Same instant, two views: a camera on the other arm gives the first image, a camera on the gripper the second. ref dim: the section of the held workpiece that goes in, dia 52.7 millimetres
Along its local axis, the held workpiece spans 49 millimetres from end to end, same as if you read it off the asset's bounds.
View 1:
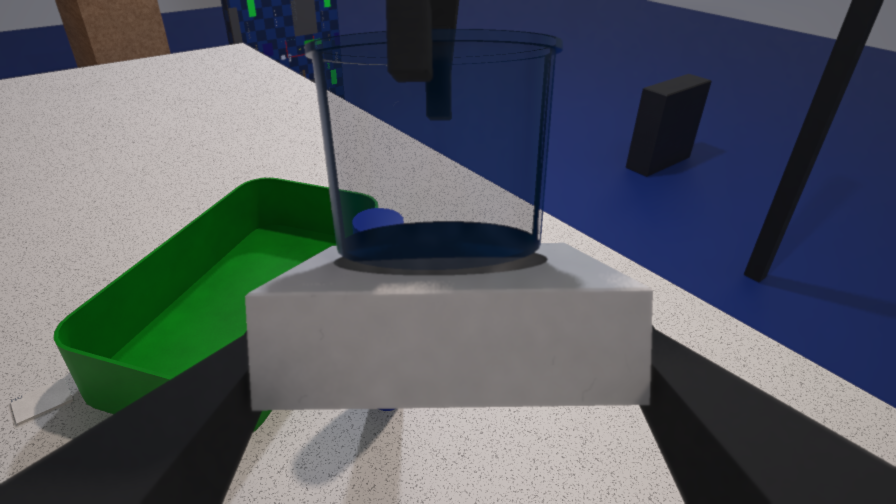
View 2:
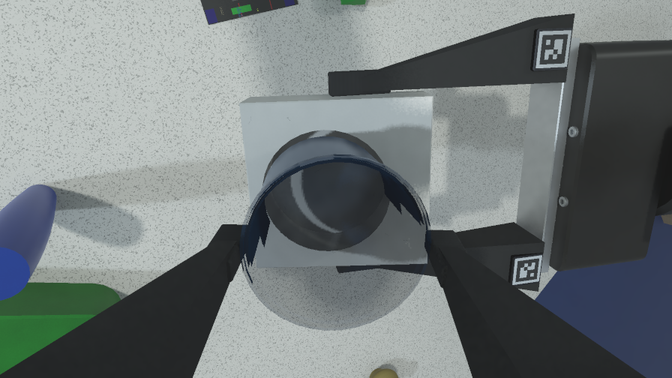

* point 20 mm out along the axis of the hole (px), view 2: [324, 210]
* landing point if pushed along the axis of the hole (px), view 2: [325, 194]
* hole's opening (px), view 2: [326, 193]
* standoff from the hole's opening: 4.0 mm
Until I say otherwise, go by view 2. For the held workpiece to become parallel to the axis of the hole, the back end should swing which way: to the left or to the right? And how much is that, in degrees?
7 deg left
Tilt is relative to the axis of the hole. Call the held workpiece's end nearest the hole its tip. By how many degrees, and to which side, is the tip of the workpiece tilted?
7° to the left
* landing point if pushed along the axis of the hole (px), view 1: [439, 258]
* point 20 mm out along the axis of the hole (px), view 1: [439, 181]
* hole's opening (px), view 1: [440, 258]
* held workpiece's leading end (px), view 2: [325, 197]
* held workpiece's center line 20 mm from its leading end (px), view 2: [329, 215]
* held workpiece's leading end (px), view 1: [439, 242]
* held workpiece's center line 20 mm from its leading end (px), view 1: [437, 166]
